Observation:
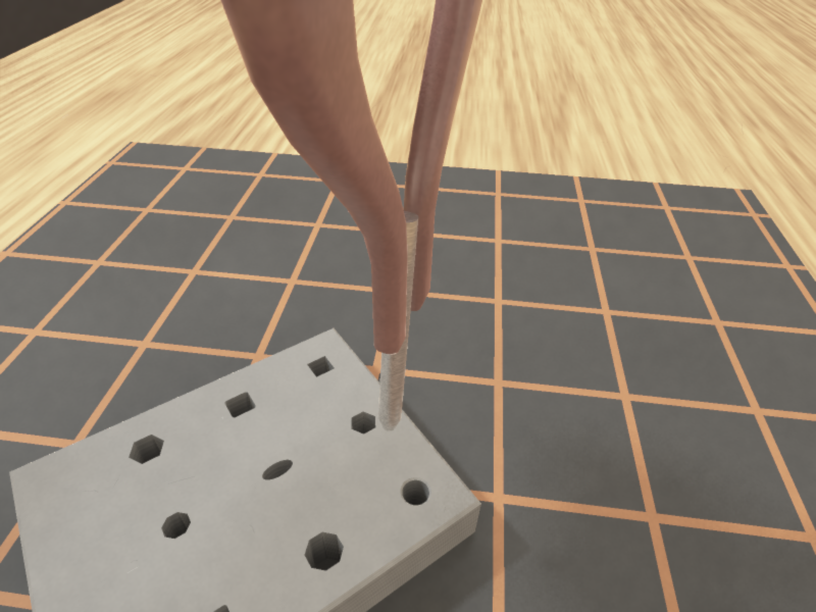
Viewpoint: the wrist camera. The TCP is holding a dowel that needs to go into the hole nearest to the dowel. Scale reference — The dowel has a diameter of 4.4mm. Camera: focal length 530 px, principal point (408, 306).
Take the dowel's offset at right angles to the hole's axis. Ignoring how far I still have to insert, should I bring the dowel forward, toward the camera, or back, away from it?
I should bring it forward.

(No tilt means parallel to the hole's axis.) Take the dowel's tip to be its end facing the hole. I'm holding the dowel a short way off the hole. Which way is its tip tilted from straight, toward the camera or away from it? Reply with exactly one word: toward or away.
toward

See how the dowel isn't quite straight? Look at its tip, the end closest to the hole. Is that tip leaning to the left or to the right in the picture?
Left

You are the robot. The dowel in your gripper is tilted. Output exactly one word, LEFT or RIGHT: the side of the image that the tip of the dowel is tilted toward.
LEFT

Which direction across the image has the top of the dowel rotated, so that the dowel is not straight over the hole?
Right

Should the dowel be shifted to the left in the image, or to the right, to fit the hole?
It should be shifted to the right.
